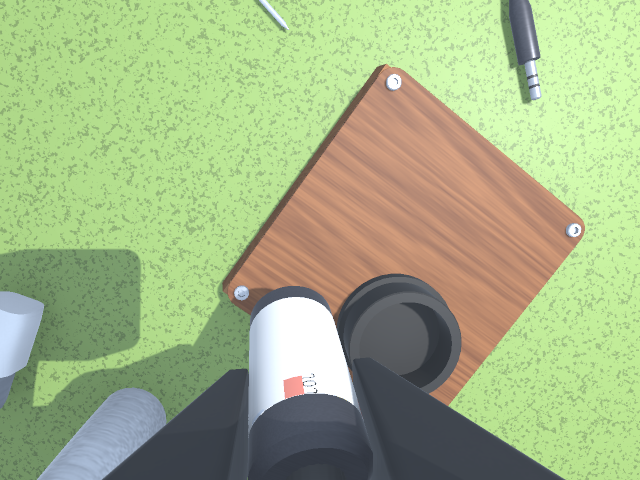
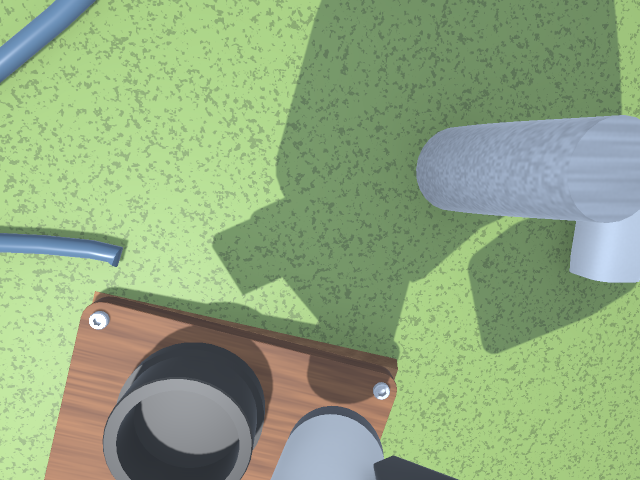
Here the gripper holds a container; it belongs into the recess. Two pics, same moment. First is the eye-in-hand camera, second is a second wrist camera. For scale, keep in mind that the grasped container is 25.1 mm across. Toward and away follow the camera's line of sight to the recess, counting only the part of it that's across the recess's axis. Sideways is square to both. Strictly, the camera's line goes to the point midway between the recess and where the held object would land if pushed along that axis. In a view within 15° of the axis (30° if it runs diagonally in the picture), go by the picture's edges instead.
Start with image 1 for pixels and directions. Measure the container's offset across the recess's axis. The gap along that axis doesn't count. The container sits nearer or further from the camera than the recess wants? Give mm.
Nearer, 27.1 mm.
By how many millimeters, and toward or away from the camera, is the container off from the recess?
27.1 mm toward the camera.
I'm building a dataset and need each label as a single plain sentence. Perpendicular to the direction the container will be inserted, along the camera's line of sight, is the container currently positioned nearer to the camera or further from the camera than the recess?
It is positioned nearer to the camera.
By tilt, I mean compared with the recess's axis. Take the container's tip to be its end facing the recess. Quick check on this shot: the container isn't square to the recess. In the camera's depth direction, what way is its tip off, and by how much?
Toward the camera, 17°
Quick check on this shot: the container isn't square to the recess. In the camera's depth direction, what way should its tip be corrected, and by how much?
Away from the camera, 17°
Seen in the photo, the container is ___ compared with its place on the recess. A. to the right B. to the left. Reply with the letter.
B
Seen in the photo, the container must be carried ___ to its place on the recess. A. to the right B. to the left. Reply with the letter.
A
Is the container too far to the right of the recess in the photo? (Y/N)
N
